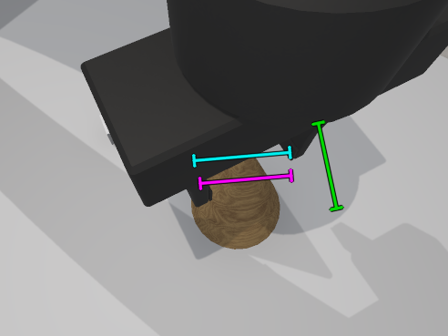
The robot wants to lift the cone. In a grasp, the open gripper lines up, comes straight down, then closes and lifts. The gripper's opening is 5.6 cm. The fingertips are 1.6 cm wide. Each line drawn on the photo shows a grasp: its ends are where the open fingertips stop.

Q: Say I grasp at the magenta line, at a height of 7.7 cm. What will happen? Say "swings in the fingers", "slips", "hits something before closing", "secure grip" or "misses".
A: secure grip
